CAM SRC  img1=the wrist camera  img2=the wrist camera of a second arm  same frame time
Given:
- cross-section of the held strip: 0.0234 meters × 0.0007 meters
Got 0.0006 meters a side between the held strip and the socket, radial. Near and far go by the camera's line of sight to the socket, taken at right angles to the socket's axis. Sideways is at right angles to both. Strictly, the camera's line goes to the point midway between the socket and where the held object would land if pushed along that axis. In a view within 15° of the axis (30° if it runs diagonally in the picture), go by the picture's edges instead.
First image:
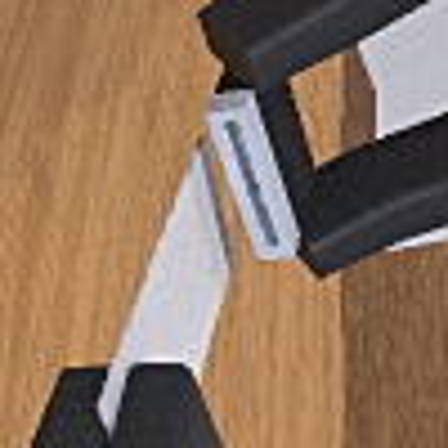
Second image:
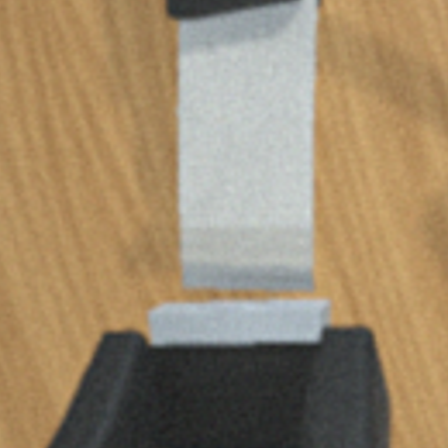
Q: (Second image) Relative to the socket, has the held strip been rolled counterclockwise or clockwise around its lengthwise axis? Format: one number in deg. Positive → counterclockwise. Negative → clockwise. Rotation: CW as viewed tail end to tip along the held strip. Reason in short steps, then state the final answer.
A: Across its tip, its midline runs from (185, 287) to (312, 291)
Matched to the socket, that would run from (182, 288) to (314, 290)
So it's rolled about 5° clockwise
Answer: -5

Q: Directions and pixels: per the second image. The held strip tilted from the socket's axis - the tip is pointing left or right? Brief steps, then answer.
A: Tip at (246, 289)
30 mm back along its center line: (243, 100)
If it were straight, that would be at (235, 100)
The difference has a component of 8.0 px right
At about 6.39 px/mm, that's 8.0 / 6.39 = 1.3 mm
Its tail end leans asin(1.3 / 30) = 2° that way, so its tip points left
Answer: left

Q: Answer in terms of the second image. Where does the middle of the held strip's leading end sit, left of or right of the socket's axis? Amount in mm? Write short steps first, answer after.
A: Tip at (246, 289), socket at (237, 305)
Gap along the axis ≈ 1.5 mm
Pushed straight in, it lands at (247, 298)
Its miss has a component of 10.9 px right
Scale that way ≈ 6.24 px/mm
Offset = 10.9 / 6.24 = 1.7 mm
Answer: 1.7 mm right

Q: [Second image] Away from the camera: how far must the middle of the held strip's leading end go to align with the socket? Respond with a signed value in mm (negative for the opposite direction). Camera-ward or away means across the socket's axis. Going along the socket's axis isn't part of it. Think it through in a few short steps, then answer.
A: The second image: tip at (246, 289), socket at (237, 305)
The first image: tip at (218, 200), socket at (251, 188)
Let g be the gap along the axis, d the offset away from the second image's camera, and s the offset to the right in the second image
s ≈ 1.7 mm
In the second image it looks 2.5 mm out along the axis: 0.98 g + 0.2 d = 2.5
In the first image it looks -4.5 mm across the axis (right is positive): -0.65 d - 0.76 s = -4.5
Solving: g = 1.5 mm, d = 4.9 mm
Answer: -4.9
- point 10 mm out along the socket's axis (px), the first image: (240, 231)
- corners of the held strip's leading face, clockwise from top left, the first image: (200, 137), (205, 137), (234, 258), (230, 258)
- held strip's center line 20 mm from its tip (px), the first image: (188, 286)
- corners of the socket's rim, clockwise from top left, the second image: (164, 309), (169, 306), (314, 302), (310, 305)
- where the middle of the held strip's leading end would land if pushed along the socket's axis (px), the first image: (220, 193)

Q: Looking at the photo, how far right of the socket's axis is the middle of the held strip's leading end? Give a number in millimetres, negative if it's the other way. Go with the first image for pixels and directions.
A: -4.4

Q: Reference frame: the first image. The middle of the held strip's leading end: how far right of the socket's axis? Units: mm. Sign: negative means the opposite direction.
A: -4.4
